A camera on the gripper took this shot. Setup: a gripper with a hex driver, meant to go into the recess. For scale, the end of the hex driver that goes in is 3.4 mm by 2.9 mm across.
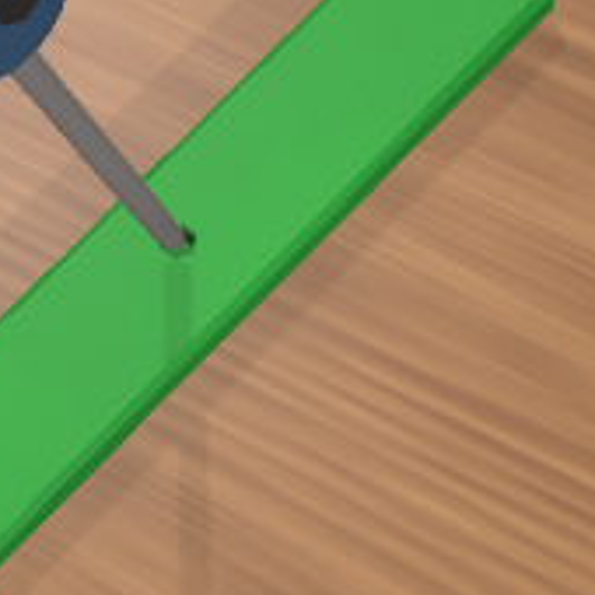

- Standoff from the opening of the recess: 2.8 mm
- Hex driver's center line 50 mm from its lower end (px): (47, 90)
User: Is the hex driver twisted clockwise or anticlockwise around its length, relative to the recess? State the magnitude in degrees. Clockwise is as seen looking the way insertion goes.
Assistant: Can't tell exactly from this view: probably between 19° clockwise and 13° anticlockwise. I'd look again from closer, or from another side.
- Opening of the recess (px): (177, 241)
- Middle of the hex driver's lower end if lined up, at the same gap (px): (177, 231)
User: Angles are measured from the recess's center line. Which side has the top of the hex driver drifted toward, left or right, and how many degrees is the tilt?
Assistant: Left, 12°
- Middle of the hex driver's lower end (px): (171, 238)
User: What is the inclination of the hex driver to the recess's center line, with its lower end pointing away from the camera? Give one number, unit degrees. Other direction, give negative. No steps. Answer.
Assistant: 6
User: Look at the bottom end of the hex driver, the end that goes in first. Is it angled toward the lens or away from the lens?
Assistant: away
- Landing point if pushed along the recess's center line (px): (172, 247)
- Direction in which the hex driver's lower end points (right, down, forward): [0.39, 0.25, 0.89]
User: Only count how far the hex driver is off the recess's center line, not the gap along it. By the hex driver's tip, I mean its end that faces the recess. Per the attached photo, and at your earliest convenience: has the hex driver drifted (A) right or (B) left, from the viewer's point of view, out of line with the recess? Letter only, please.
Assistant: B
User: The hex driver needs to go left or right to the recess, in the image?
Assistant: Right
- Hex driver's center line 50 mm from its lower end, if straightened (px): (156, 28)
